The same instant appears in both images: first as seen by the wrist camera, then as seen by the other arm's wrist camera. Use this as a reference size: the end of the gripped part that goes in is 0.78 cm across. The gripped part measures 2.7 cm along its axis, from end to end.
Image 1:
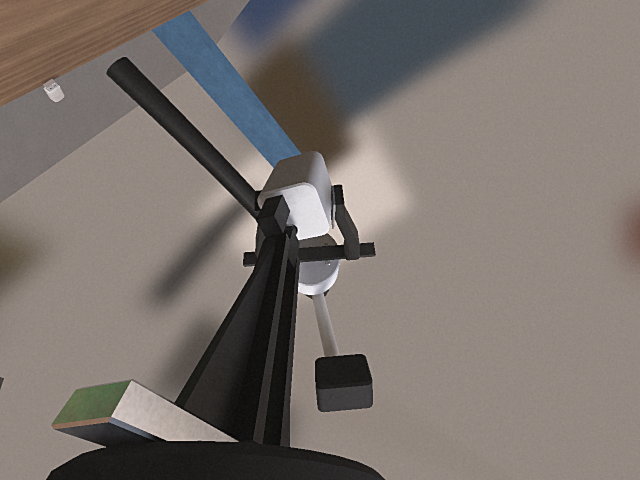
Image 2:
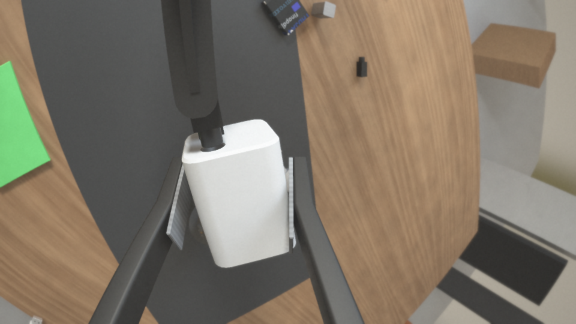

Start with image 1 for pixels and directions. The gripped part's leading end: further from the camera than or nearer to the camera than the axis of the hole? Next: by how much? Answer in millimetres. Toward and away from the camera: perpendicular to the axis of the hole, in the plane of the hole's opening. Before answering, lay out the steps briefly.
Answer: Image 1: tip at [290, 230], hole at [290, 229]
Image 2: tip at [212, 143], hole at [212, 147]
Let g be the gap along the axis, d the offset away from image 1's camera, and s the offset to the right in image 1
s ≈ 0.1 mm
In image 1 it looks 0.6 mm out along the axis: 0.63 g + 0.78 d = 0.6
In image 2 it looks 1.1 mm out along the axis: 0.95 g - 0.24 d - 0.18 s = 1.1
Solving: g = 1.1 mm, d = -0.2 mm
Final answer: nearer, 0.2 mm
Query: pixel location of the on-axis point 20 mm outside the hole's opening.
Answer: [283, 252]
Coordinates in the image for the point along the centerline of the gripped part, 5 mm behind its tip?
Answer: [288, 236]
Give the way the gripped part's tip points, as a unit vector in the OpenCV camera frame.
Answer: [0.07, -0.64, 0.77]
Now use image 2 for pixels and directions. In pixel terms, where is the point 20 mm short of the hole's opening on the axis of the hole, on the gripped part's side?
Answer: [200, 91]
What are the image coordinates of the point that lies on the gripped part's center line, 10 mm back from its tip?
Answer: [206, 116]
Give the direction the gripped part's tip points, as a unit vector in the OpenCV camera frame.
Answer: [0.14, 0.91, 0.39]
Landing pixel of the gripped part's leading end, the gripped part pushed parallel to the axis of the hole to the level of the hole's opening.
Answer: [213, 146]
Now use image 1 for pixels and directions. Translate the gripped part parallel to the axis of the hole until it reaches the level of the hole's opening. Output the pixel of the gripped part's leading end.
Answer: [290, 229]
